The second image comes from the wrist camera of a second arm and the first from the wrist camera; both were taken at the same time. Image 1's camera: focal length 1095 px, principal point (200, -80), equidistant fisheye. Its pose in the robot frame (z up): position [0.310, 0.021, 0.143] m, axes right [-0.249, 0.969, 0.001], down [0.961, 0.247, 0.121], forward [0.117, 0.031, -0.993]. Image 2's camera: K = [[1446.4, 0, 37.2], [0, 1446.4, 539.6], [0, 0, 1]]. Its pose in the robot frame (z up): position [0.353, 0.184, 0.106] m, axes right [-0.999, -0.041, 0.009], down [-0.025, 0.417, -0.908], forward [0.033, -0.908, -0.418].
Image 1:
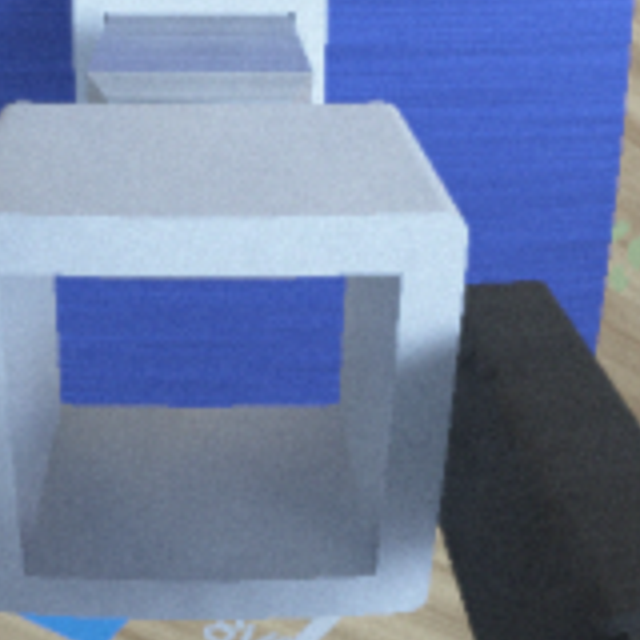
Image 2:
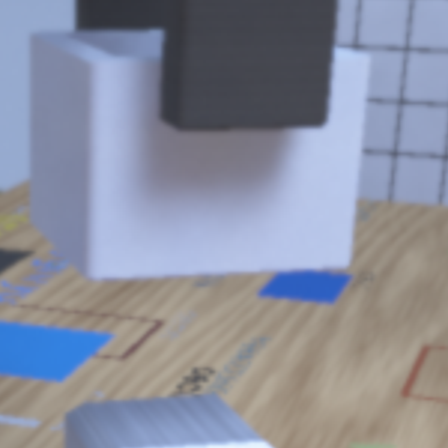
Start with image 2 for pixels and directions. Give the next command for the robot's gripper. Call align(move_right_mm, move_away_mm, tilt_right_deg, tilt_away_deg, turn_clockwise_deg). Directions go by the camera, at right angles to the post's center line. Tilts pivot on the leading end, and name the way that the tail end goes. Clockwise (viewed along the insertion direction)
align(0.1, 0.0, 0, 0, 0)

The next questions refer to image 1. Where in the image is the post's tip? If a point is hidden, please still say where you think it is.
(199, 186)

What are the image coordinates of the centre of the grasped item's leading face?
(200, 285)

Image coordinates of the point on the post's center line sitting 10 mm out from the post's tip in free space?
(199, 230)

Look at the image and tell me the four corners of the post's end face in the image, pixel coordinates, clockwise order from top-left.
(107, 99), (292, 99), (288, 267), (111, 267)

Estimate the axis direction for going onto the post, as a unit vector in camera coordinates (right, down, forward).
[0.00, -0.12, 0.99]

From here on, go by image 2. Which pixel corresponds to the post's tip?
(171, 421)

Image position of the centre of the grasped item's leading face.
(180, 243)

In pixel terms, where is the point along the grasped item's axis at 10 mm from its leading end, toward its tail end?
(184, 148)

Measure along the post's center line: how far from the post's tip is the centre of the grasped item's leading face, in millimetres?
20.2 mm

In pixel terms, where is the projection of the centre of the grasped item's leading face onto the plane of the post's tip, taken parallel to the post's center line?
(171, 421)

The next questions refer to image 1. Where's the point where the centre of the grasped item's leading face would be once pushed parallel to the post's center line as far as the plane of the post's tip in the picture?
(199, 187)
